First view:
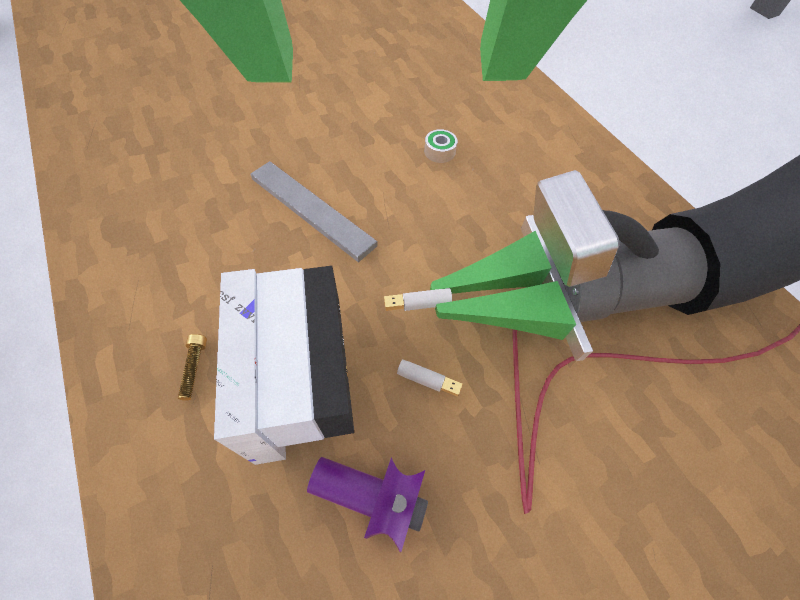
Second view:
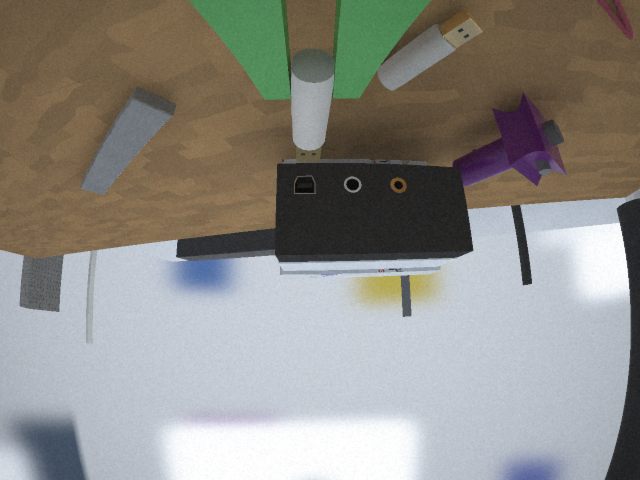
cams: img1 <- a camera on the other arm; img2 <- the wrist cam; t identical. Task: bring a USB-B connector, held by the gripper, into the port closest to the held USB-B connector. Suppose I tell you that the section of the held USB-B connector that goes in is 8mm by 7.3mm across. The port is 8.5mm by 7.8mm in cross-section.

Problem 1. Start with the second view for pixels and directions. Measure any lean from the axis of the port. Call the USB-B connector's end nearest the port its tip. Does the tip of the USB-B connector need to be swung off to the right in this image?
Yes.
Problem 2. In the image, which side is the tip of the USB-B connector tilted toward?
Left
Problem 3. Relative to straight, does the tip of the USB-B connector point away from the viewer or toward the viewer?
away
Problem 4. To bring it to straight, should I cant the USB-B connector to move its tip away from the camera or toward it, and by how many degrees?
Tip toward the camera, 2°
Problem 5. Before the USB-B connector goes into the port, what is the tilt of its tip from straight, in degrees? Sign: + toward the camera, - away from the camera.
-2°
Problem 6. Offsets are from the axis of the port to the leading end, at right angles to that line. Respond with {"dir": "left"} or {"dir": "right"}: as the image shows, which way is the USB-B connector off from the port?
{"dir": "right"}
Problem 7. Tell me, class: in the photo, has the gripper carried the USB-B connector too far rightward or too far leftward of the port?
It has carried it too far rightward.
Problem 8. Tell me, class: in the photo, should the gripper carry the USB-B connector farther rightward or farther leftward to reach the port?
It should carry it farther leftward.
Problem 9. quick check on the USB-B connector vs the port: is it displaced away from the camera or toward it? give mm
toward the camera, 0.8 mm
